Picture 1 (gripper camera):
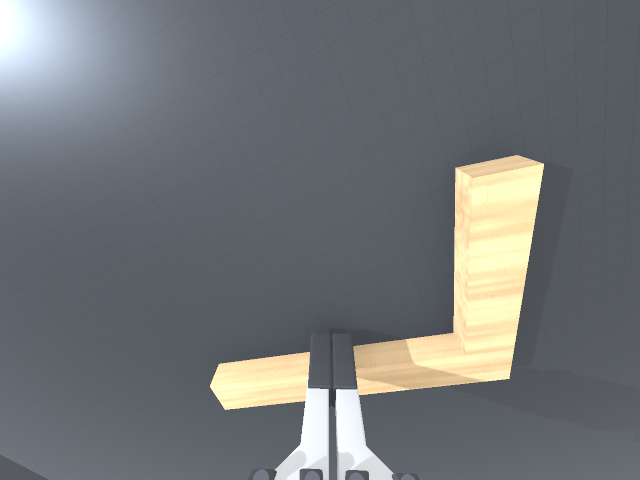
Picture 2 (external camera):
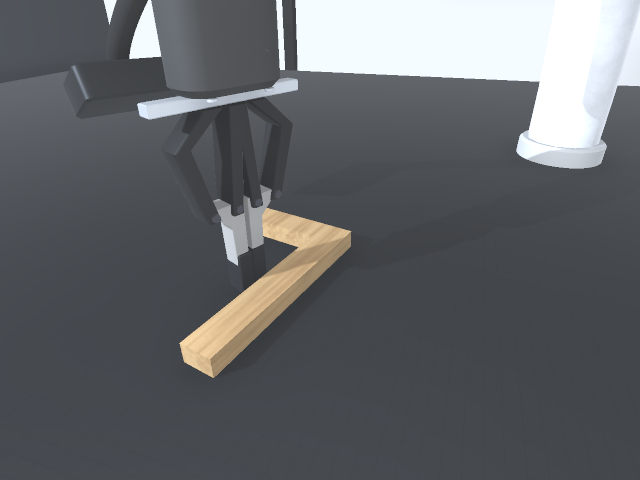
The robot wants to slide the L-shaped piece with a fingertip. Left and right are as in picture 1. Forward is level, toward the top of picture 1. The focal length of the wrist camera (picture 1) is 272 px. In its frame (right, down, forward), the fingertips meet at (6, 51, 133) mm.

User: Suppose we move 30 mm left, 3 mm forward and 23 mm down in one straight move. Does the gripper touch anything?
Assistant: Yes.

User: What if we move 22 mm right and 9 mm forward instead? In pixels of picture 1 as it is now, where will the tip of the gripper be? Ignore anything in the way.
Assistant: (378, 330)

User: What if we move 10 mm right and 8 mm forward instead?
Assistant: (352, 332)
